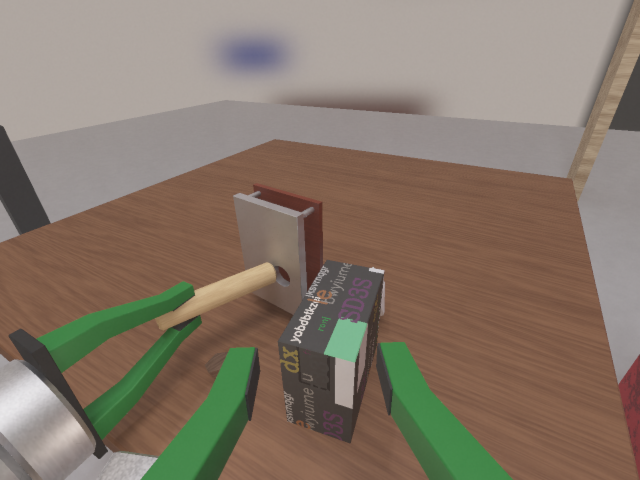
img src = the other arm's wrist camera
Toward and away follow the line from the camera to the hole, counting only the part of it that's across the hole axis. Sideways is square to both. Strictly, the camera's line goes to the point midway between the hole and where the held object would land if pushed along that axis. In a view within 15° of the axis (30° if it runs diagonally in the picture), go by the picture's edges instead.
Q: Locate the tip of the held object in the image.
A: (272, 271)
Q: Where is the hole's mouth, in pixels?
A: (281, 276)
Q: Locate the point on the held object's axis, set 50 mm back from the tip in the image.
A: (219, 293)
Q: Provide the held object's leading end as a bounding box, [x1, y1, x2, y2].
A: [268, 263, 276, 279]
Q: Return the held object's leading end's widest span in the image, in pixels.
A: 17 px
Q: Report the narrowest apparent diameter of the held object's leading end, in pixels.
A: 6 px
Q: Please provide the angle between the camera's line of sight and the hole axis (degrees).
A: 55.7 deg
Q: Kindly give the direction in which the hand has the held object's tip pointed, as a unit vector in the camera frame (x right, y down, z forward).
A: [0.80, -0.31, 0.52]
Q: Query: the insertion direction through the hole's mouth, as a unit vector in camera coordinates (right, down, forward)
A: [0.59, -0.42, 0.69]
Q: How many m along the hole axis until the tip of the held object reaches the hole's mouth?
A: 0.002 m
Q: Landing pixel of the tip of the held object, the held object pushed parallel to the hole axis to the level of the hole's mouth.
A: (274, 270)
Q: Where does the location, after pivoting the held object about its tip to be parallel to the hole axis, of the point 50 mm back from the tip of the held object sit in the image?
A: (228, 302)
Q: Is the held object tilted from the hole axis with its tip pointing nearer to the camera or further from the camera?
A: nearer
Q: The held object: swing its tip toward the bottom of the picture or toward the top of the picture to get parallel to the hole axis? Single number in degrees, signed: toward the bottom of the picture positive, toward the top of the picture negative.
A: -12.3
